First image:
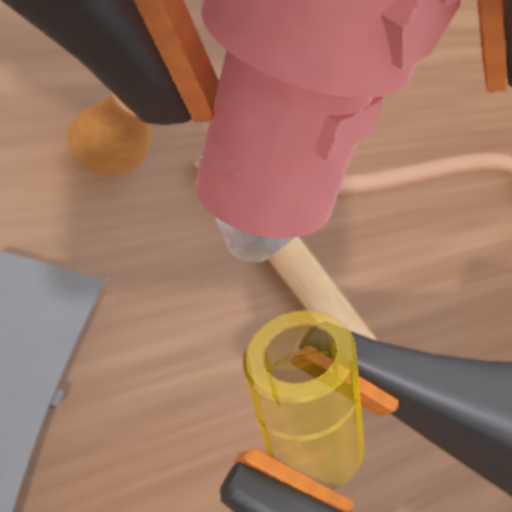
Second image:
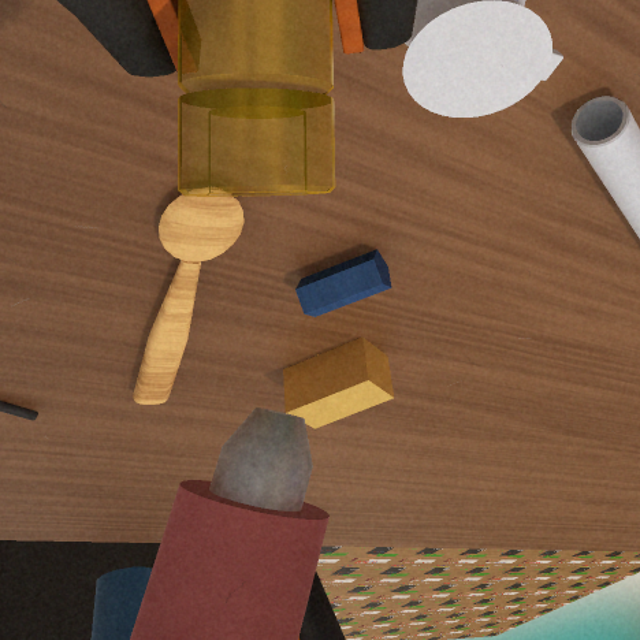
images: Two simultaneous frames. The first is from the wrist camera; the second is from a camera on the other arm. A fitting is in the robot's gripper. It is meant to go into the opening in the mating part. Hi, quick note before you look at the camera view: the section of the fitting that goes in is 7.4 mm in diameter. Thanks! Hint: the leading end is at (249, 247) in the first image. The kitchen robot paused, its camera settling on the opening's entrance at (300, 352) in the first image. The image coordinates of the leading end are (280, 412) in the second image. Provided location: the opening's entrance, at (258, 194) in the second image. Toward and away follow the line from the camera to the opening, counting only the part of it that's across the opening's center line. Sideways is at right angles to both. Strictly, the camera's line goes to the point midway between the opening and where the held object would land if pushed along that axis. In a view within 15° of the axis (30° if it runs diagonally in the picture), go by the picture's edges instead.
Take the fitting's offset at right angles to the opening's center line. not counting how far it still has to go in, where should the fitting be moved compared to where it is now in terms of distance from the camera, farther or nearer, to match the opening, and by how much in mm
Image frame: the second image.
nearer, 2.4 mm
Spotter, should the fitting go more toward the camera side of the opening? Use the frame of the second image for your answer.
Yes
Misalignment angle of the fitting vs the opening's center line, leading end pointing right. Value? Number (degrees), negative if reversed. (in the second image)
+18
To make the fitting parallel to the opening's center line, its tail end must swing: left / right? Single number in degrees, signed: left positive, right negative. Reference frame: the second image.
-18
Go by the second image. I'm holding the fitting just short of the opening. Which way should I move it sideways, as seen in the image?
Left.
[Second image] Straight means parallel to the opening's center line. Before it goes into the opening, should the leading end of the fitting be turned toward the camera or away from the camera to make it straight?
toward
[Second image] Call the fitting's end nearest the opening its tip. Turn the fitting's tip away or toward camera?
toward
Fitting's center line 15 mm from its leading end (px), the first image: (288, 117)
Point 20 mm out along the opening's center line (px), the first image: (278, 231)
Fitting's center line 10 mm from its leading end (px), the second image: (242, 547)
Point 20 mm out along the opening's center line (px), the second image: (260, 452)
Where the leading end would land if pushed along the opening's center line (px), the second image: (278, 194)
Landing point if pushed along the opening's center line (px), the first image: (273, 353)
